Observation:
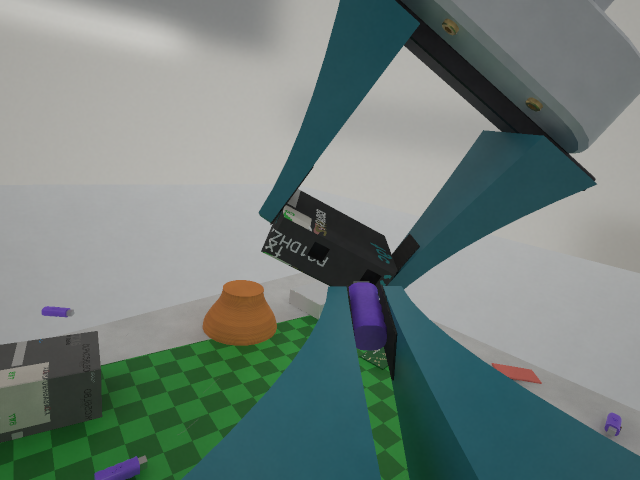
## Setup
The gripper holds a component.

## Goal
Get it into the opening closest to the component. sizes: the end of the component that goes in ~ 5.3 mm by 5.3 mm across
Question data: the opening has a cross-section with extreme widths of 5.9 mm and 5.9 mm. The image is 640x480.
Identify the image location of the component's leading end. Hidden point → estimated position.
(361, 287)
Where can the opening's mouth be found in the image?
(370, 278)
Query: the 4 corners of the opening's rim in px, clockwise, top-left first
(367, 268), (381, 276), (372, 288), (358, 281)
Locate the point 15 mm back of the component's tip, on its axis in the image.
(365, 311)
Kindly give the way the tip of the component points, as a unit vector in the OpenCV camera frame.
[0.02, -0.38, 0.92]
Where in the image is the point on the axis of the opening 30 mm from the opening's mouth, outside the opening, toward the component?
(380, 328)
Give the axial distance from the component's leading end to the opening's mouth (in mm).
5.9
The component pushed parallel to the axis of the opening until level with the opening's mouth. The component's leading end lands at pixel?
(359, 279)
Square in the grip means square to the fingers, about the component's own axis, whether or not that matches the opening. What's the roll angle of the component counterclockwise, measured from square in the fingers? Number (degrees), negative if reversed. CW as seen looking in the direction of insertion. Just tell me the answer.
0
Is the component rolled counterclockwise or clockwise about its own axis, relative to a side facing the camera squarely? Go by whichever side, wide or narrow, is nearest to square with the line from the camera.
Clockwise
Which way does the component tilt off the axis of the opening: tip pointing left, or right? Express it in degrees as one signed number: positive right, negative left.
0
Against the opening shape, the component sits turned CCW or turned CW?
CCW
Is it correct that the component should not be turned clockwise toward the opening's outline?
No
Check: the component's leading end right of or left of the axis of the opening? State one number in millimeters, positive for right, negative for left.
-3.7
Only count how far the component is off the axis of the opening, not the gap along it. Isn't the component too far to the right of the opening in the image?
No
